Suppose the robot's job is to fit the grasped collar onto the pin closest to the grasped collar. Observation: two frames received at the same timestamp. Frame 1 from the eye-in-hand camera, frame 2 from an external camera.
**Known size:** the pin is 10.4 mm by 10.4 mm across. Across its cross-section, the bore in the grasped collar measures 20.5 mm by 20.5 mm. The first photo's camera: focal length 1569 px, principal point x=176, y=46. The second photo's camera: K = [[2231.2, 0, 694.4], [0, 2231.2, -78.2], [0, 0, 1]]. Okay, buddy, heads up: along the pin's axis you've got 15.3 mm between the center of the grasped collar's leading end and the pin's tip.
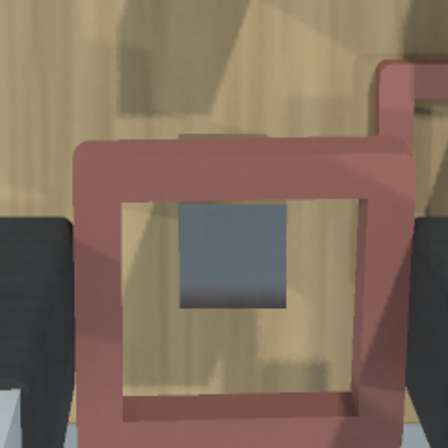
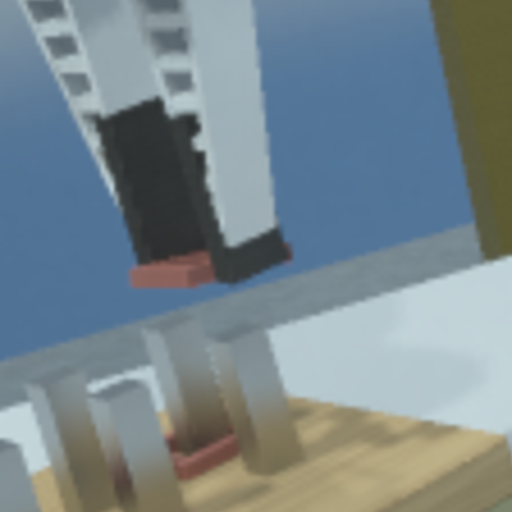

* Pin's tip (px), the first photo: x=232, y=256
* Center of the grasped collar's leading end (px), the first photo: x=238, y=289
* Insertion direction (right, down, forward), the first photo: [0.00, -0.14, 0.99]
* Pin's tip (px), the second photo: x=235, y=332
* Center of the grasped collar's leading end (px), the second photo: x=212, y=274
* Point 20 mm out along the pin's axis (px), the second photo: x=211, y=253
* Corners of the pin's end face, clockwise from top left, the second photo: x=206, y=339, x=242, y=322, x=265, y=325, x=228, y=343
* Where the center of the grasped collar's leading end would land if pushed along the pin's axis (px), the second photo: x=230, y=334
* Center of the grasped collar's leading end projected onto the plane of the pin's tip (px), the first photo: x=232, y=242
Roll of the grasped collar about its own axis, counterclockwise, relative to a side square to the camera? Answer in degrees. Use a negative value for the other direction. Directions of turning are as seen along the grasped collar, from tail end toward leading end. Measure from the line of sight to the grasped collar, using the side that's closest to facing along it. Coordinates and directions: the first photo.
-11
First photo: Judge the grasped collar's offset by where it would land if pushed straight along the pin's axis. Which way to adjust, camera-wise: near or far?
Far.
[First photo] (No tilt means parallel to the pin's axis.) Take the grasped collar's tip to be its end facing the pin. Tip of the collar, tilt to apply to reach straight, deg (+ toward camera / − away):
-9°
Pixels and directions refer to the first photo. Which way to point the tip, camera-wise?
Away from the camera.
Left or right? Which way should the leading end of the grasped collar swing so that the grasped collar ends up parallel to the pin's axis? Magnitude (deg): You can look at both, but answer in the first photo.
Right, 2 deg
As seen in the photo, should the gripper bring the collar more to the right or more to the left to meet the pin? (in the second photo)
It should bring it more to the right.
